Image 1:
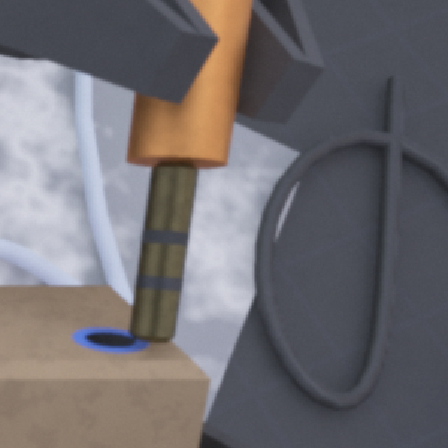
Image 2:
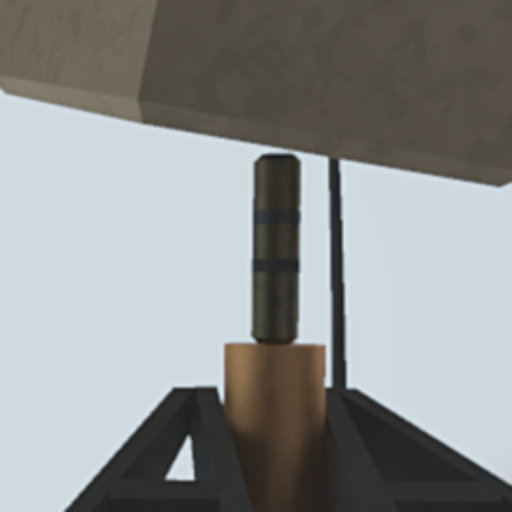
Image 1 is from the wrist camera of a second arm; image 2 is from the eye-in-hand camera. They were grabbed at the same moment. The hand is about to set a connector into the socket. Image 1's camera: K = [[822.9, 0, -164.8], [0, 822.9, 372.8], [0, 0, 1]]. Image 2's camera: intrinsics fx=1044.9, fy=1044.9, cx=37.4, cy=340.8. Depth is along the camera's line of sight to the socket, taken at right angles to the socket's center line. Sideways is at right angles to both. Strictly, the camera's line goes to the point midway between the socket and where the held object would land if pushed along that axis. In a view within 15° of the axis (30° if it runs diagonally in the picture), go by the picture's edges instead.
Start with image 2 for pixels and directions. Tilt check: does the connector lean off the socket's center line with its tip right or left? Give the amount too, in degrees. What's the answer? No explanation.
12° left
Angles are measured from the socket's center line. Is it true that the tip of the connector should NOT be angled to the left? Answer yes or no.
yes
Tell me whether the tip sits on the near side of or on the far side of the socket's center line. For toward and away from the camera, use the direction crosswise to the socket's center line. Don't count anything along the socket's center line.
Far side
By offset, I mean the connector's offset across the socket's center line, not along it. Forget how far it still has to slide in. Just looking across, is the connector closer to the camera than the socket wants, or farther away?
farther away
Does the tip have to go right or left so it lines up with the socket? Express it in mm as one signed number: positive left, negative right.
0.5
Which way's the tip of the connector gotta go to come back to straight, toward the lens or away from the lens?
Toward
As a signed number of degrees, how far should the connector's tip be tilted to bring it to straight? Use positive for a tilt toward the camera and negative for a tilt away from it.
+9°
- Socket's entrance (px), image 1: (110, 340)
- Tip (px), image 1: (150, 341)
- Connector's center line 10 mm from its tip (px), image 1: (168, 215)
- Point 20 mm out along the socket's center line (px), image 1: (143, 86)
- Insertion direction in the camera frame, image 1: [0.00, 0.93, 0.38]
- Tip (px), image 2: (277, 154)
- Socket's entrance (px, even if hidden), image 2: (272, 143)
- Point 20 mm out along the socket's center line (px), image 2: (211, 409)
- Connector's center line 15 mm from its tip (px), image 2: (274, 357)
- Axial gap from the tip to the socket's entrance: 0.8 mm
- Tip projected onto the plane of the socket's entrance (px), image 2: (279, 143)
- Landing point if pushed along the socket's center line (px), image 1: (149, 350)
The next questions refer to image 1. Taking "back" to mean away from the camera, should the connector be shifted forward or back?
back
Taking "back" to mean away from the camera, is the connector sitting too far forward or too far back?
too far forward
